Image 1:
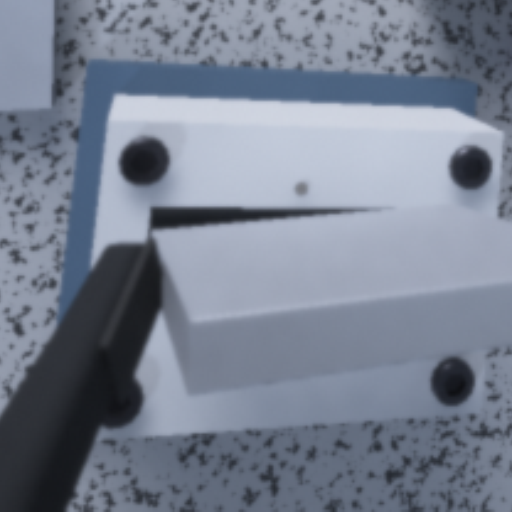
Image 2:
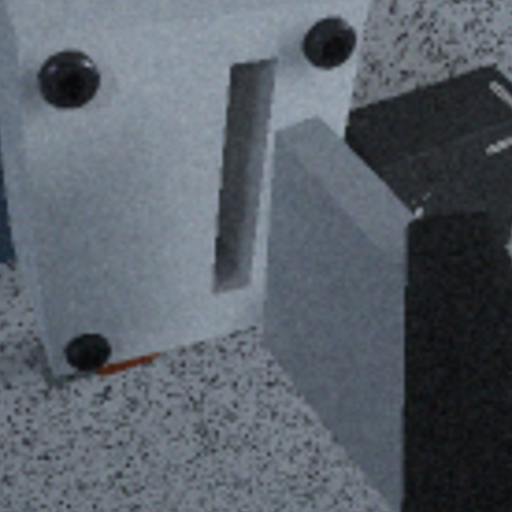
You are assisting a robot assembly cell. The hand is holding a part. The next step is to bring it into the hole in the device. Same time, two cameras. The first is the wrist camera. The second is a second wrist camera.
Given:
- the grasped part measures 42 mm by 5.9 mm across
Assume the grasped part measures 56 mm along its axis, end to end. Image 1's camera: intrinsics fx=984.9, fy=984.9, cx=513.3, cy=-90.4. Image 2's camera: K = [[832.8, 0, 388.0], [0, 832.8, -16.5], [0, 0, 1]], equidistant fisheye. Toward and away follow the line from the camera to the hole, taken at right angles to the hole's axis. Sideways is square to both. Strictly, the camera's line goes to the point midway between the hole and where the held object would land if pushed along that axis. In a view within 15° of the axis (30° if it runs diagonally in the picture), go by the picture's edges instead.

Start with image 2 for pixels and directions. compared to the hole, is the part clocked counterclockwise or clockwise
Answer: counterclockwise

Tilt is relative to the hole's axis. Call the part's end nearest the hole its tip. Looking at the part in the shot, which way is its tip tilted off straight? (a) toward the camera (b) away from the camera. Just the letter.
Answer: a

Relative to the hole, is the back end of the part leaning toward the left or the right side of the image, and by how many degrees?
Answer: Toward the right side, 5 degrees

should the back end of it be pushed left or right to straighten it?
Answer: left

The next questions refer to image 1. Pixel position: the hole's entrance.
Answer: [297, 228]

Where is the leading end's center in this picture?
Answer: [309, 237]

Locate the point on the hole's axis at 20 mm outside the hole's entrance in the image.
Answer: [318, 266]

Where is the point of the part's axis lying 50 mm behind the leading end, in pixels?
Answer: [416, 309]

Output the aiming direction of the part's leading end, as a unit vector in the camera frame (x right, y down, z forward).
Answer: [-0.39, 0.17, 0.91]

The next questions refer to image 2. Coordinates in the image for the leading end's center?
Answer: [285, 243]

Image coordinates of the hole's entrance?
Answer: [240, 190]

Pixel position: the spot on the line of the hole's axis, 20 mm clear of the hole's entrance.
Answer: [306, 293]

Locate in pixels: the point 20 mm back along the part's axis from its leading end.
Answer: [378, 354]

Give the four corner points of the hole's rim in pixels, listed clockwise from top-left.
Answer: [231, 64], [277, 57], [249, 286], [211, 296]

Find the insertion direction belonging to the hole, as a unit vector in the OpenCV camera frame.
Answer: [-0.51, -0.46, 0.72]

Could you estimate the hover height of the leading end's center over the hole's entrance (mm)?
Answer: 11 mm

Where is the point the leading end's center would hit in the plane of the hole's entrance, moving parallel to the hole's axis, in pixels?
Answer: [250, 188]

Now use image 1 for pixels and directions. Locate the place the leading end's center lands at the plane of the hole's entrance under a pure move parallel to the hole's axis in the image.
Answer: [298, 218]
